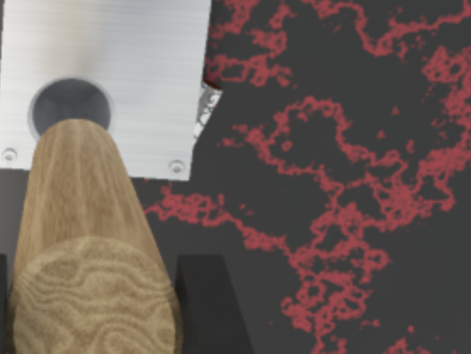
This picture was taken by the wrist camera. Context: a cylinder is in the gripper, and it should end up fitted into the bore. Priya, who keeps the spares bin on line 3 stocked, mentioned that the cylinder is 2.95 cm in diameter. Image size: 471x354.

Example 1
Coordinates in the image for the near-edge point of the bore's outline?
(68, 80)
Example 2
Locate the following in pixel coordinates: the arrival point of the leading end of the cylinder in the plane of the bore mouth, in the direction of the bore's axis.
(71, 110)
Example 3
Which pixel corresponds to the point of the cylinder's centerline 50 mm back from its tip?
(80, 206)
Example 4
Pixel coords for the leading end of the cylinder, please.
(76, 162)
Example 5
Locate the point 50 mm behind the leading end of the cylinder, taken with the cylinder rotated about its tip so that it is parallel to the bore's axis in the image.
(84, 259)
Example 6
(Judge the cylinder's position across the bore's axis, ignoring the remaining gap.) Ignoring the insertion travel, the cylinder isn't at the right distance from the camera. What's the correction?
Move it farther from the camera.
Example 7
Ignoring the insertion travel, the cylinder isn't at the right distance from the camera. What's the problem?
It's too close to the camera.
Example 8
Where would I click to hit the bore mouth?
(71, 117)
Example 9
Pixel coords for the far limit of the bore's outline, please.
(74, 154)
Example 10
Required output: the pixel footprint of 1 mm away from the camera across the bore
2.4
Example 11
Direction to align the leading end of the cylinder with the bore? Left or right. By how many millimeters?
left, 0.3 mm
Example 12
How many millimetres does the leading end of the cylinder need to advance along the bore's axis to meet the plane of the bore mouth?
39.7 mm
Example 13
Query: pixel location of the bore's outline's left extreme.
(32, 120)
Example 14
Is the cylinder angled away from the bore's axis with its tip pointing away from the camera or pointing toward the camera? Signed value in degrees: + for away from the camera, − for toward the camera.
17
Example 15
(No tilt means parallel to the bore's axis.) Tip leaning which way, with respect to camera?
Away from the camera.
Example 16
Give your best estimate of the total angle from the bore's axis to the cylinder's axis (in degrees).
17°
